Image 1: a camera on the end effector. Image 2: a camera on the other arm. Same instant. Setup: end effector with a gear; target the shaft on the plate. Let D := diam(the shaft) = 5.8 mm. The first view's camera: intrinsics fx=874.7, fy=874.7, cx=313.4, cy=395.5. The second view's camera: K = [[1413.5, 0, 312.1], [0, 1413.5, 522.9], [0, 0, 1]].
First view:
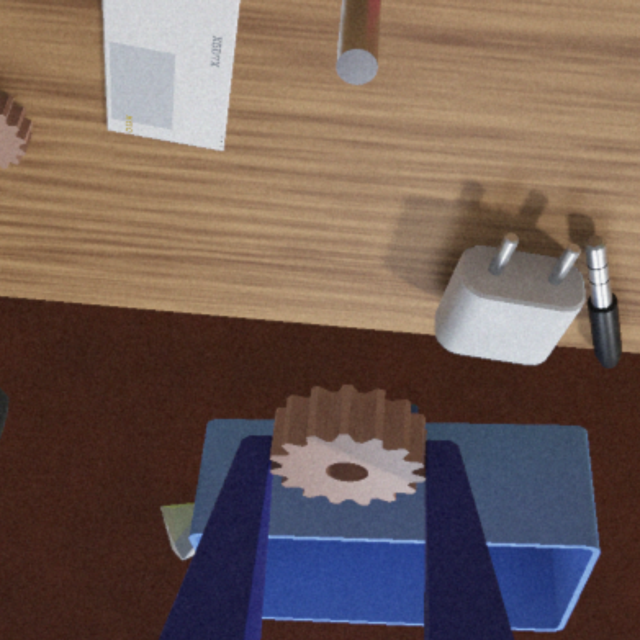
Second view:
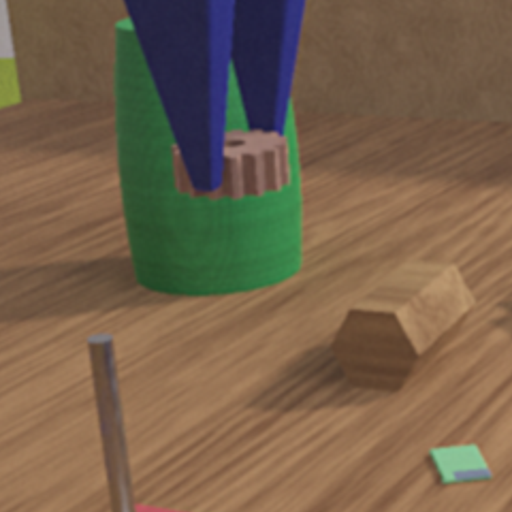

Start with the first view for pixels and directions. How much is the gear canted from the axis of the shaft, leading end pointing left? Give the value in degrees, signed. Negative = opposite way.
-0.9
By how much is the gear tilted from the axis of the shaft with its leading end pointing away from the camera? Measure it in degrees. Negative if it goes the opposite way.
-1.3
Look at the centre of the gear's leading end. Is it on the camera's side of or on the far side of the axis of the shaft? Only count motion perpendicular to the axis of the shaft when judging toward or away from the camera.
Far side
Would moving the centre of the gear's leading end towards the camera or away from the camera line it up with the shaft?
Towards
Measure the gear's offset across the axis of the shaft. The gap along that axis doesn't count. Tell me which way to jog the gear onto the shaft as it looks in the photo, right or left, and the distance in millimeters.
Left, 2.4 millimeters
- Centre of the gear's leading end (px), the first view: [350, 424]
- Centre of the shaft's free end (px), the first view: [356, 67]
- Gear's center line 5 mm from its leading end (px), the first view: [348, 453]
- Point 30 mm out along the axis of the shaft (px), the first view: [345, 227]
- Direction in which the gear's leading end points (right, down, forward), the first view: [0.09, -0.85, 0.51]
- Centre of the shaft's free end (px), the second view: [100, 338]
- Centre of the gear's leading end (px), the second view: [232, 183]
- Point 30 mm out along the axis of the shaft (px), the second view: [81, 204]
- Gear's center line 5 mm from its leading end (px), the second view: [230, 158]
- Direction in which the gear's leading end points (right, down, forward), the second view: [0.05, 0.88, 0.48]
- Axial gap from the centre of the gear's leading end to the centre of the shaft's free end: 36.0 mm
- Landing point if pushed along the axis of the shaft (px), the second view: [247, 352]
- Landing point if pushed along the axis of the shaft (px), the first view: [361, 246]
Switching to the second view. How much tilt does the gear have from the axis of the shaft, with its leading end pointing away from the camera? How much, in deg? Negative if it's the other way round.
1.5
